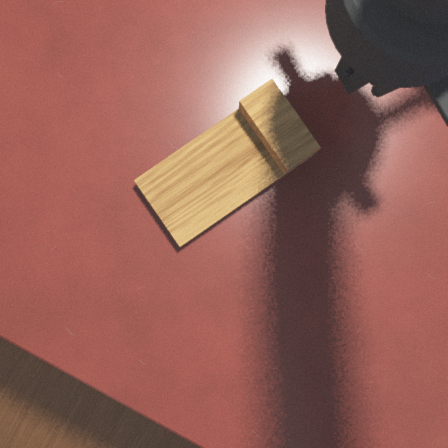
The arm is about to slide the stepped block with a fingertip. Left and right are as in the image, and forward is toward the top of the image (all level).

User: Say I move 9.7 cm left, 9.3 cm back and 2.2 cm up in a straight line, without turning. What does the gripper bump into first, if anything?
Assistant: The stepped block
